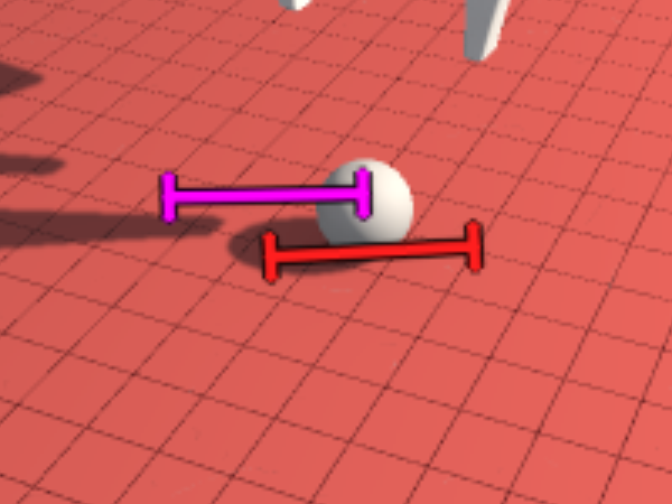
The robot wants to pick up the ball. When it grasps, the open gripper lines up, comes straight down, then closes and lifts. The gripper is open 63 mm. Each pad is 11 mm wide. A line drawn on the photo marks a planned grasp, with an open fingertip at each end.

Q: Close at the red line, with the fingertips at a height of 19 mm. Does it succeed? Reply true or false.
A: false
